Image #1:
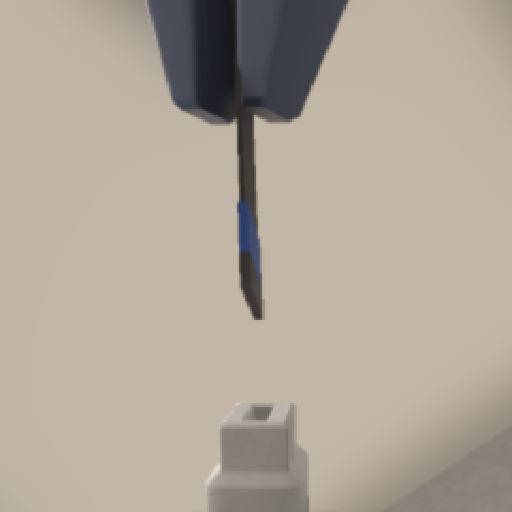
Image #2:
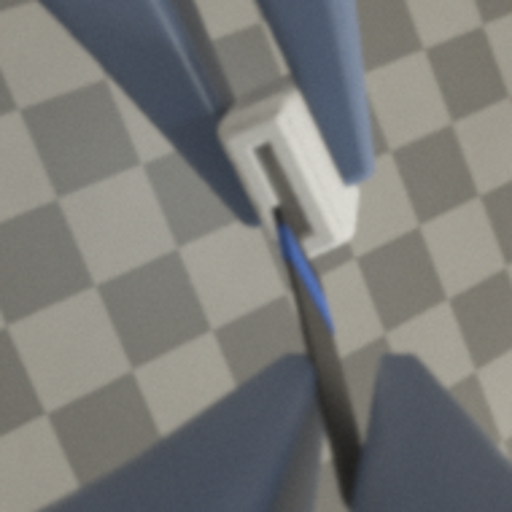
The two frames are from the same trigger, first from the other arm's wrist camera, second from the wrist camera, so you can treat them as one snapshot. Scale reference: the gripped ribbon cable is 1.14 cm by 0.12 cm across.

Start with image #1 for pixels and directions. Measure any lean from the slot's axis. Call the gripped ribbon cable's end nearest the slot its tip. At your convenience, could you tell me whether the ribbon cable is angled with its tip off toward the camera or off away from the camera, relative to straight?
Toward
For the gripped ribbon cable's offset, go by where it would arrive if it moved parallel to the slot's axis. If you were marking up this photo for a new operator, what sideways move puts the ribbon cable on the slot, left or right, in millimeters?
Right, 0.6 mm
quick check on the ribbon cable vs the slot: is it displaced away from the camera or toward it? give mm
away from the camera, 3.8 mm
